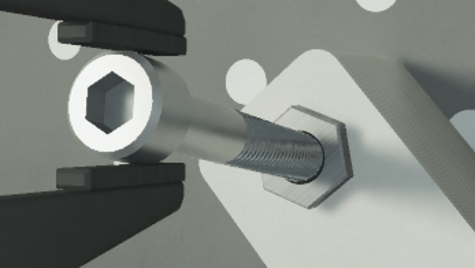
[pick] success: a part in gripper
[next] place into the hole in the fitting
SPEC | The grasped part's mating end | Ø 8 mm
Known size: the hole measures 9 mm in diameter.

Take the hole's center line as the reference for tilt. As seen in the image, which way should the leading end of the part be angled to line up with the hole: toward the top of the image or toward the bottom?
top
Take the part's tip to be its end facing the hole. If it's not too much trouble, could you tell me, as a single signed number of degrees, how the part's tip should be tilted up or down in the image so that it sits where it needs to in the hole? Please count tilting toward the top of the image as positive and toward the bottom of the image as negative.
+9°
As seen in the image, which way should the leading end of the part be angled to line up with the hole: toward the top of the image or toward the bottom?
top
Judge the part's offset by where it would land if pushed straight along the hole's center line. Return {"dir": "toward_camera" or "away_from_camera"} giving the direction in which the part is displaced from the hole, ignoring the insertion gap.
{"dir": "toward_camera"}
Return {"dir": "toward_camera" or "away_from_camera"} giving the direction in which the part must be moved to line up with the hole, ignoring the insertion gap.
{"dir": "away_from_camera"}
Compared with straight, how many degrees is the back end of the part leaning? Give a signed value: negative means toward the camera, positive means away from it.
-3°
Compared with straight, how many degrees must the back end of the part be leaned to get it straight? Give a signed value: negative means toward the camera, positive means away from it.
+3°
